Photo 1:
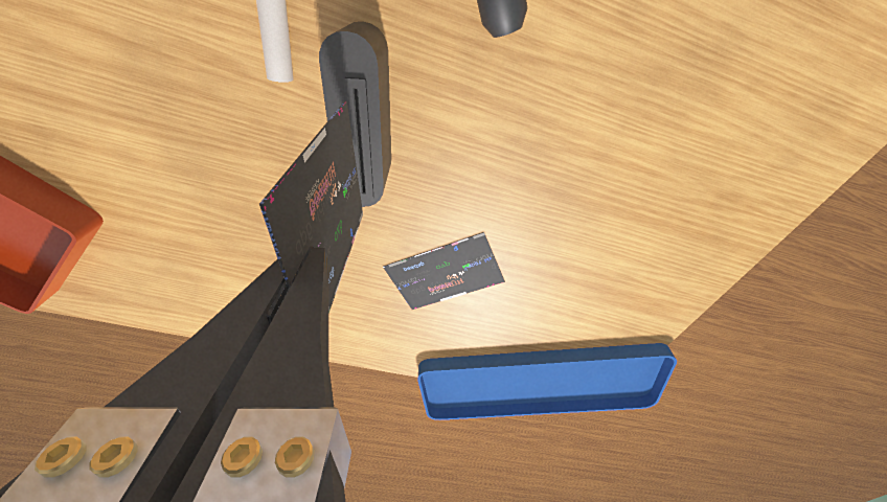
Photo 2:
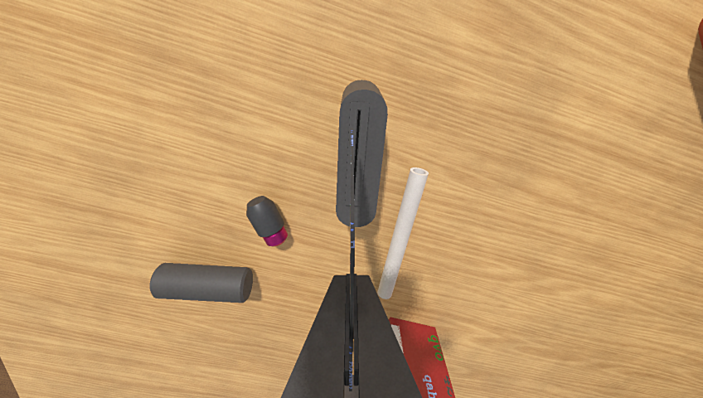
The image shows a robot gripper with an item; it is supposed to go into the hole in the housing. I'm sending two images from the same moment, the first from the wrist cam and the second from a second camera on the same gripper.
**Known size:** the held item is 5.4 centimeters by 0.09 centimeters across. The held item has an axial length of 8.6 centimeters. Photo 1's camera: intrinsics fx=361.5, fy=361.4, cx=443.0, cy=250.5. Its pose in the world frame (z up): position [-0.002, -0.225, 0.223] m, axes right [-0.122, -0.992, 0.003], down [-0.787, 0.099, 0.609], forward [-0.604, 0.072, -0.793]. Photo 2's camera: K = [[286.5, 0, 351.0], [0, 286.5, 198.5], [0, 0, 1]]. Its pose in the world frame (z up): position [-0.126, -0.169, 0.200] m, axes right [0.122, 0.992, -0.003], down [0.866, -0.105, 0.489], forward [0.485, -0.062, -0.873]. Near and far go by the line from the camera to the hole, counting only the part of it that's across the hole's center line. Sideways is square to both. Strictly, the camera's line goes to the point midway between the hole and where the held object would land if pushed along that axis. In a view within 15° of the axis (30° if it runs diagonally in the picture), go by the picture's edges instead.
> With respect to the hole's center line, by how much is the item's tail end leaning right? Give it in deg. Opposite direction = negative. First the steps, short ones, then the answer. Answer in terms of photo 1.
Tip at x=354, y=163
50 mm back along its center line: x=326, y=221
If it were straight, that would be at x=327, y=223
The difference has a component of 1.5 px left
At about 3.06 px/mm, that's 1.5 / 3.06 = 0.5 mm
Its tail end leans asin(0.5 / 50) = 1° that way, so its tip points right
Answer: -1
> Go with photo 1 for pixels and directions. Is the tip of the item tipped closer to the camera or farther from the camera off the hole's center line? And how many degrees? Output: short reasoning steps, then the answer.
If it were straight, the item would be seen about 27° from end-on
It's seen about 26° from end-on
Its tail end leans 27 - 26 = 1° closer to the camera, so its tip points farther from the camera
Answer: farther, 1 degree
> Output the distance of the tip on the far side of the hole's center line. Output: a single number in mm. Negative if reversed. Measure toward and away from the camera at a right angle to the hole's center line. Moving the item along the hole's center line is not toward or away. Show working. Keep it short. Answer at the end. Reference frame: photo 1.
Photo 1: tip at x=354, y=163, hole at x=359, y=145
Photo 2: tip at x=351, y=179, hole at x=356, y=158
Let g be the gap along the axis, d the offset away from photo 1's camera, and s the offset to the right in photo 1
s ≈ 1.4 mm
In photo 1 it looks 8.0 mm out along the axis: 0.41 g + 0.91 d - 0.01 s = 8.0
In photo 2 it looks 10.6 mm out along the axis: 0.36 g - 0.78 d - 0.5 s = 10.6
Solving: g = 25.5 mm, d = -2.7 mm
Answer: -2.7
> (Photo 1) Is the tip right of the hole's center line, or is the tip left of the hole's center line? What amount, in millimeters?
right, 1.4 mm
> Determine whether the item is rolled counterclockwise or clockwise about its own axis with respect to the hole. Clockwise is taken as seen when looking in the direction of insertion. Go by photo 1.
counterclockwise
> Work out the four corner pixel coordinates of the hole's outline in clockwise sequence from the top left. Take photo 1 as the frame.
x=353, y=91, x=356, y=91, x=365, y=191, x=362, y=191
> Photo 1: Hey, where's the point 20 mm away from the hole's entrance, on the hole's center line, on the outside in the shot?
x=352, y=161
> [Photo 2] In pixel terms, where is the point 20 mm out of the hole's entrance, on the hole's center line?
x=356, y=172
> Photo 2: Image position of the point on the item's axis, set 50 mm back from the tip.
x=351, y=242
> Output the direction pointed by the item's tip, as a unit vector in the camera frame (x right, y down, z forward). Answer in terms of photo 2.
[0.00, -0.50, 0.87]
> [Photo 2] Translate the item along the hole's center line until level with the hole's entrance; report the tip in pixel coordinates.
x=351, y=161
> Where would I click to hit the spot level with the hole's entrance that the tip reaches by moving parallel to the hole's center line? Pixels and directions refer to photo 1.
x=364, y=142
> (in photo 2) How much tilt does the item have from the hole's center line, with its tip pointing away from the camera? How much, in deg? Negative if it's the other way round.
-1
